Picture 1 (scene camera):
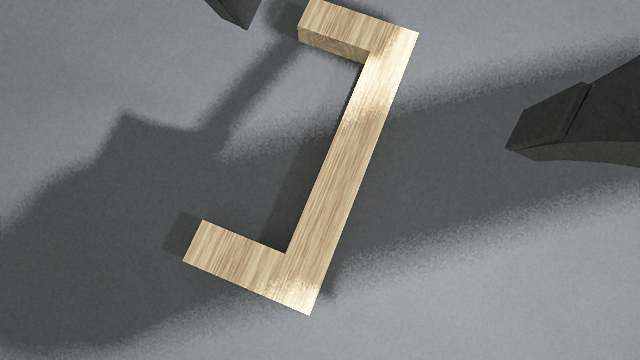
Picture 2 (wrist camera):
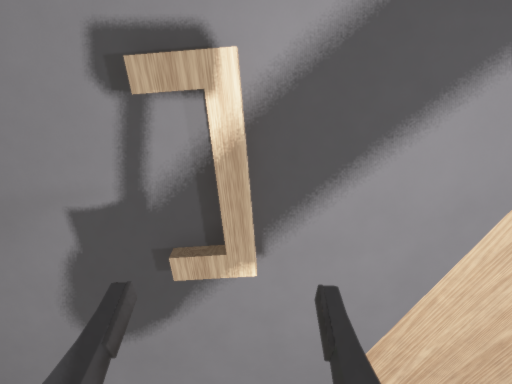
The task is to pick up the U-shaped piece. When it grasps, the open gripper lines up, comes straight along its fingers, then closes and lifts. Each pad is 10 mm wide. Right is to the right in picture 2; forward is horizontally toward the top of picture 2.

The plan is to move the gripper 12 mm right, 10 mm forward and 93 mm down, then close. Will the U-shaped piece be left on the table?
No.

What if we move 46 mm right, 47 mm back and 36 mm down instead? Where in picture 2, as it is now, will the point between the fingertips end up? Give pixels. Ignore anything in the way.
[320, 313]
